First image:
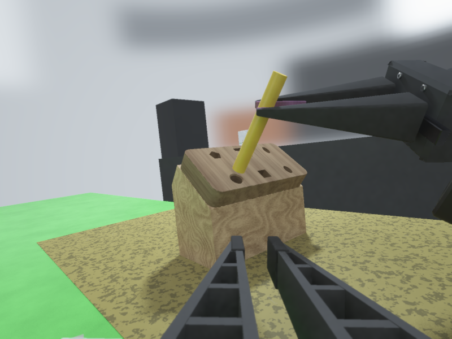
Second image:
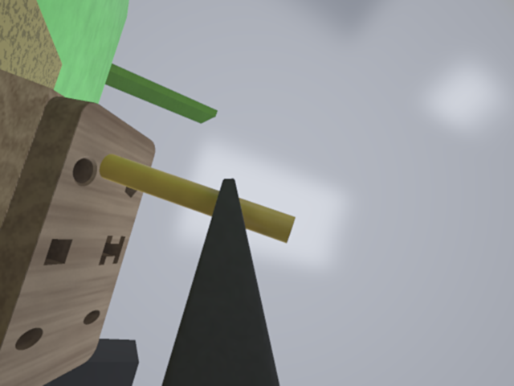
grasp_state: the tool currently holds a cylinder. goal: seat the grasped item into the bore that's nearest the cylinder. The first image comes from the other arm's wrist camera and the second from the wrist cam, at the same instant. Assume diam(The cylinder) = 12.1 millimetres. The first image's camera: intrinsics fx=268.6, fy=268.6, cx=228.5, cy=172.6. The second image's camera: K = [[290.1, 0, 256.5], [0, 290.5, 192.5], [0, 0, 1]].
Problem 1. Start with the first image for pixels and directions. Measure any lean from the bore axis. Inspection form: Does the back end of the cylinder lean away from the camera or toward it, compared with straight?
The back end leans 7° away from the camera.
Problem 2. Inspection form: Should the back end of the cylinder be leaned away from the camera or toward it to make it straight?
The back end should be leaned 7° toward the camera.
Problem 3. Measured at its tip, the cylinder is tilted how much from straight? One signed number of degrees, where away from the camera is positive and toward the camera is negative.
-7°
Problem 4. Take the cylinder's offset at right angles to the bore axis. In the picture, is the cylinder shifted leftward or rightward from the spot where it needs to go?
It's shifted leftward.
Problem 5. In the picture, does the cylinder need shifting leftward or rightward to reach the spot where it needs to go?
It needs shifting rightward.
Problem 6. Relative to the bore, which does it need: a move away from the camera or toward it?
away
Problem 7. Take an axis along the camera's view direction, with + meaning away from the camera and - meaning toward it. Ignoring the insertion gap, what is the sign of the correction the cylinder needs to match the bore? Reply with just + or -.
+
